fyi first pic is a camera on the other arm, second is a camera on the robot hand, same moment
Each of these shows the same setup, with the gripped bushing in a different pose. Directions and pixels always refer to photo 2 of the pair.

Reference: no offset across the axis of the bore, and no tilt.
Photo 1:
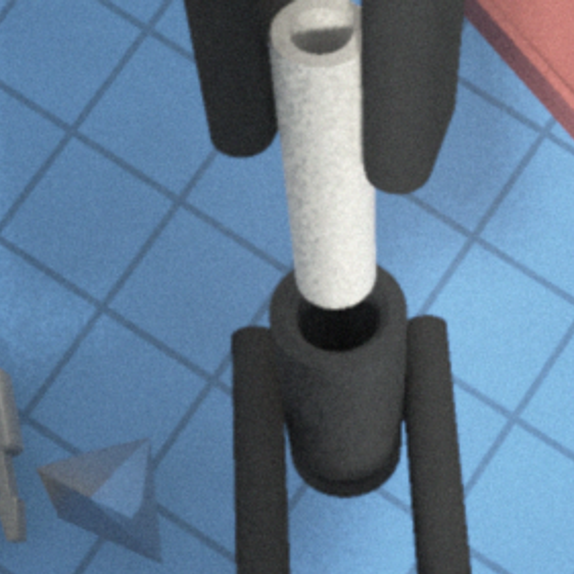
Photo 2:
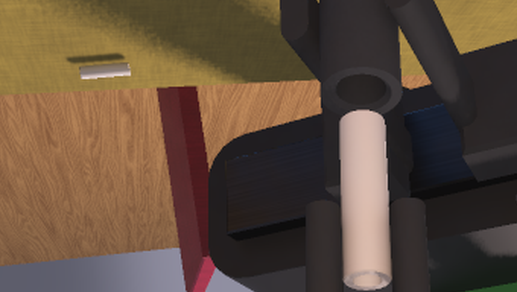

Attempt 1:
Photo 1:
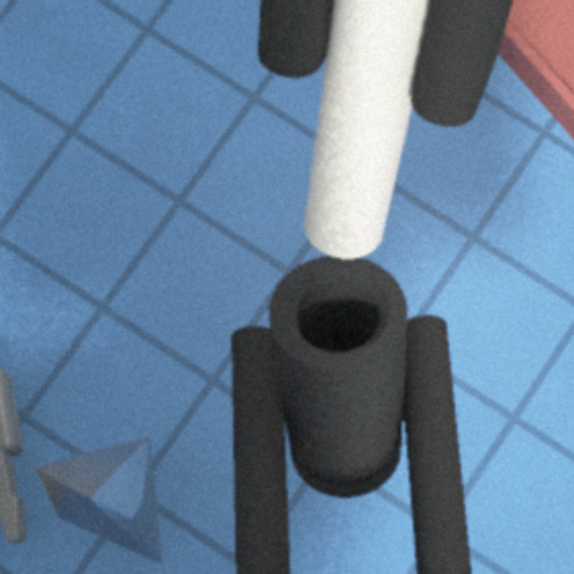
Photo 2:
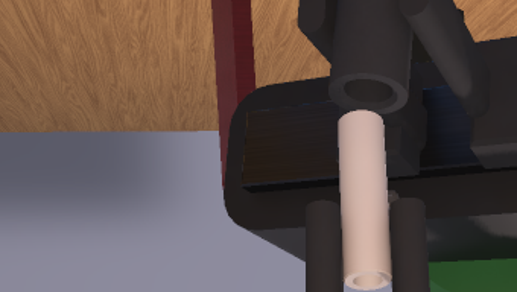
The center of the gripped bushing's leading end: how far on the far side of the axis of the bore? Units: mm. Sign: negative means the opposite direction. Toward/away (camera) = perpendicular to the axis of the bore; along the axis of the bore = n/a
-4.0
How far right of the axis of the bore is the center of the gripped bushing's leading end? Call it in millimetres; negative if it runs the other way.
-0.8
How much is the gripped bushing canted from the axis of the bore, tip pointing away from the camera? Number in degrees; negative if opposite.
+8
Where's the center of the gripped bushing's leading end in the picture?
(360, 124)

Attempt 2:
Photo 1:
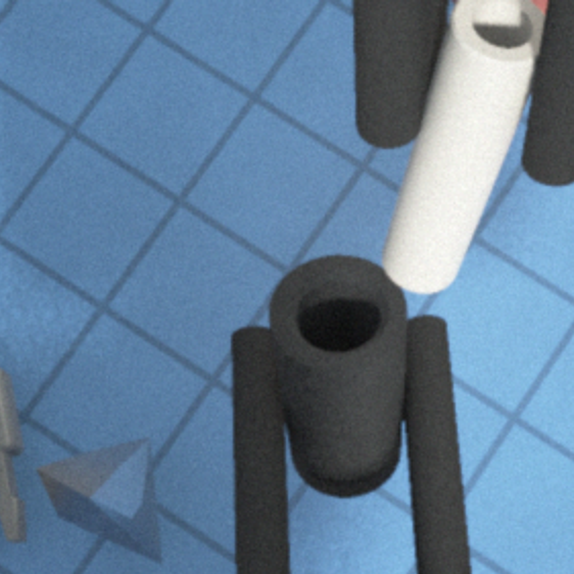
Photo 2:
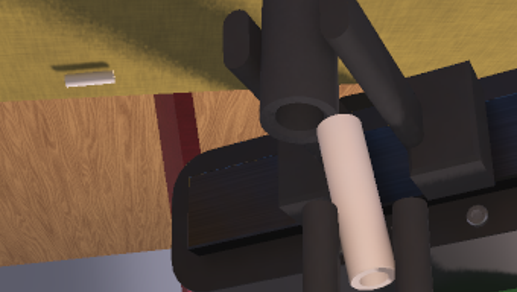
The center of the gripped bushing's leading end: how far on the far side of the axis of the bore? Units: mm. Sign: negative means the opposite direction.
-4.9
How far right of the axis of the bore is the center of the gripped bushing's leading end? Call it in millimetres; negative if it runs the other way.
+6.5
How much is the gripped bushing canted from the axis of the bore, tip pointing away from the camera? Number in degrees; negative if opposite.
+3
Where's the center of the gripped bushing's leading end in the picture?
(339, 128)
